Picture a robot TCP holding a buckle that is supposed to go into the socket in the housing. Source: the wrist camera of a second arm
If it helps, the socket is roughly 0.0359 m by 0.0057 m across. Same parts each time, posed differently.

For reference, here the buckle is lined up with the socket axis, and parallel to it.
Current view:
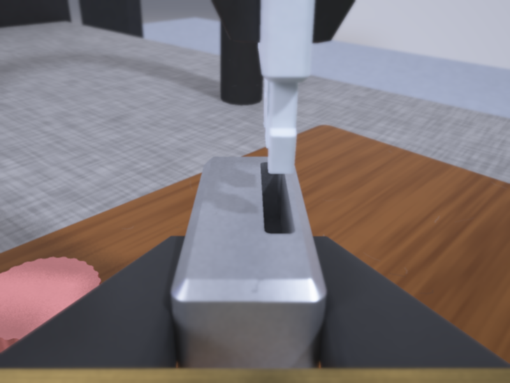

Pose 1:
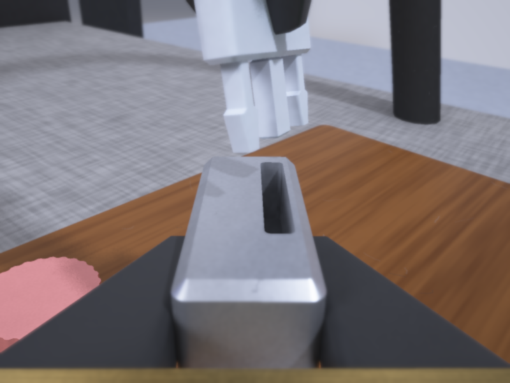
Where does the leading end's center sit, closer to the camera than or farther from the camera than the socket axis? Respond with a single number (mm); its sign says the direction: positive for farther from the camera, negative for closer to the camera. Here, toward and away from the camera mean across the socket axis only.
5.3
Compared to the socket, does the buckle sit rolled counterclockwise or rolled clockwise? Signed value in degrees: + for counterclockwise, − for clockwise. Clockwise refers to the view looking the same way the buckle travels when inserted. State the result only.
-26
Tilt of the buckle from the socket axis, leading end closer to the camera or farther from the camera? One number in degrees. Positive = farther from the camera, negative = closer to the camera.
-8
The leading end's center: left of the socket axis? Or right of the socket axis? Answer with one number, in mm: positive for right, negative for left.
-0.3
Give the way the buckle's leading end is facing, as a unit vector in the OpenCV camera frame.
[0.13, 0.95, 0.28]

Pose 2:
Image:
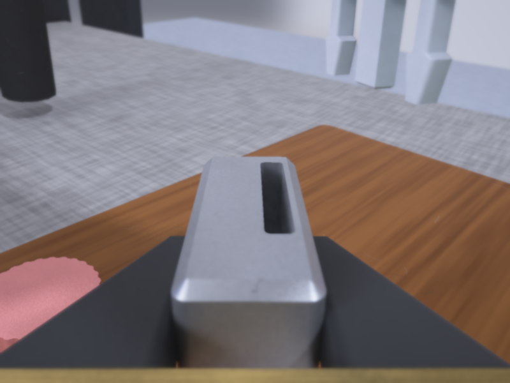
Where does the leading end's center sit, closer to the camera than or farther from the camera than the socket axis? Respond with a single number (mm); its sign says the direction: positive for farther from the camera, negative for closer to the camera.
3.1
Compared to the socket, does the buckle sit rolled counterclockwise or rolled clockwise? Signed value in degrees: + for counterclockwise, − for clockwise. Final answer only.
20
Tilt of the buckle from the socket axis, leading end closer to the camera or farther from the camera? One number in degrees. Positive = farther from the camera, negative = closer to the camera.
0
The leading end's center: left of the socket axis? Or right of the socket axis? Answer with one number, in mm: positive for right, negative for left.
18.4
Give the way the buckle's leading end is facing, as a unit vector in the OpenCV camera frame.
[-0.01, 0.91, 0.42]

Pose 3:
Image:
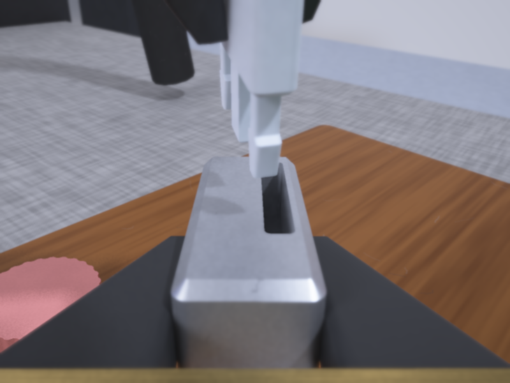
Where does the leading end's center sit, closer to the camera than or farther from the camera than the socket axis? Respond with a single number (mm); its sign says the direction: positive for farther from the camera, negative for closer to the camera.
-0.8
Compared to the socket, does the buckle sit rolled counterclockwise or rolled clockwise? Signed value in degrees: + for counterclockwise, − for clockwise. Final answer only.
14
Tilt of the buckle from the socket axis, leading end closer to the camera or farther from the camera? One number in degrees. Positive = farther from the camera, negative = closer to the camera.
11
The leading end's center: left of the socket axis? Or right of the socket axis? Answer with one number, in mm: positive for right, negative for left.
-6.3
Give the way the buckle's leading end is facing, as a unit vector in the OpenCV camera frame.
[-0.01, 0.81, 0.59]

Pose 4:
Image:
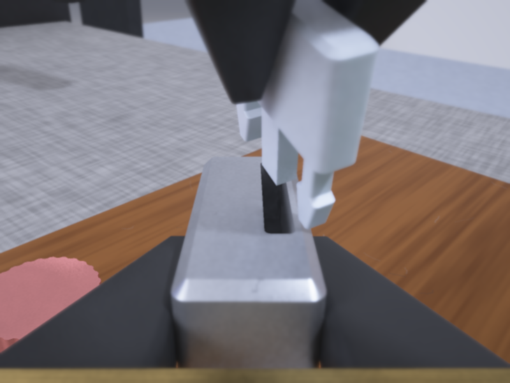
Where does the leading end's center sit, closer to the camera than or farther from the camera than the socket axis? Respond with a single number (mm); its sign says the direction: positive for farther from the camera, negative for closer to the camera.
-2.8
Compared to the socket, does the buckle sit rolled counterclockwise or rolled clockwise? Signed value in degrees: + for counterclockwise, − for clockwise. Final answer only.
24
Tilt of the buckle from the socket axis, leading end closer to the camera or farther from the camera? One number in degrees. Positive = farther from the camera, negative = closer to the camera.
21
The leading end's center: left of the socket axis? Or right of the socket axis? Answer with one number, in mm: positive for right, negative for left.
0.7
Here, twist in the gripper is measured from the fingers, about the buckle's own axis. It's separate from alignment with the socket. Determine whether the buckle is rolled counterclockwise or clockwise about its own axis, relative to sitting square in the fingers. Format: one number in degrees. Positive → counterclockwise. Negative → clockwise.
1
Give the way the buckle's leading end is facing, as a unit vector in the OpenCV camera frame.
[0.01, 0.70, 0.72]
